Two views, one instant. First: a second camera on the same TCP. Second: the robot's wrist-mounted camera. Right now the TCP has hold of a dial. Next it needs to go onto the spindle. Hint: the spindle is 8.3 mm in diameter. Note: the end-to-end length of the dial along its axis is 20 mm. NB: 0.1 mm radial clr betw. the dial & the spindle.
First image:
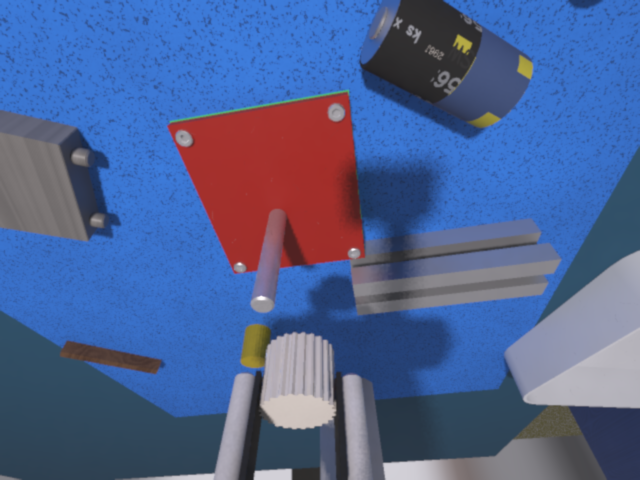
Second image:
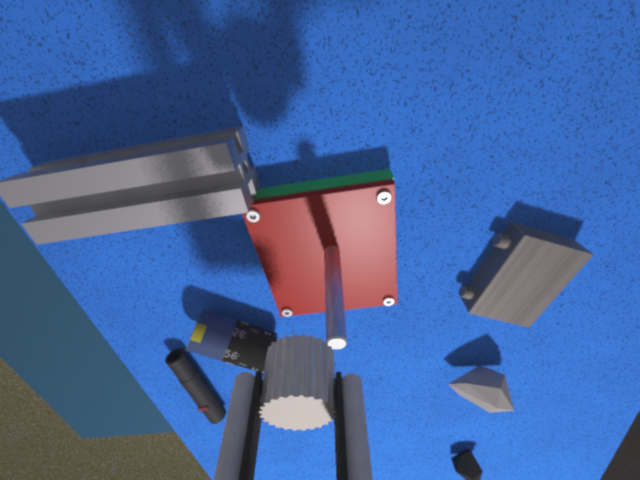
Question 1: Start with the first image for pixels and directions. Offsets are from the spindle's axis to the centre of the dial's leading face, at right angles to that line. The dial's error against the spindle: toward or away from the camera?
Away

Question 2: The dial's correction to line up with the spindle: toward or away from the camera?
Toward

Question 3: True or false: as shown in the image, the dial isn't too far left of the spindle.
True

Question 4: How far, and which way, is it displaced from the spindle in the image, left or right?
14.7 mm right

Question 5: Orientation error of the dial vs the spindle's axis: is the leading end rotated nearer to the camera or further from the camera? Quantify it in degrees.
0 deg

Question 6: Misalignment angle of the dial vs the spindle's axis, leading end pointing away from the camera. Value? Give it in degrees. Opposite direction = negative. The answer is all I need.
0
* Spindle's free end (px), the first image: [262, 306]
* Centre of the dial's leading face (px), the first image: [300, 352]
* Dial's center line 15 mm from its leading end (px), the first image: [298, 396]
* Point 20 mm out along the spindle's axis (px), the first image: [253, 358]
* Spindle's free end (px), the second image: [336, 344]
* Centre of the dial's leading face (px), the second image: [300, 354]
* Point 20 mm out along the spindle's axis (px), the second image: [339, 395]
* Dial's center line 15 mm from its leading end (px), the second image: [298, 398]
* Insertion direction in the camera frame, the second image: [0.00, -0.62, 0.79]
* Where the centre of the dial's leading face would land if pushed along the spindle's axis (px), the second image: [301, 327]
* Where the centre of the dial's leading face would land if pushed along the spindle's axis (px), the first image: [301, 325]

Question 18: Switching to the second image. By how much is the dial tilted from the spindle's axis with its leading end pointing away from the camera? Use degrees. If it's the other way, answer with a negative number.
0
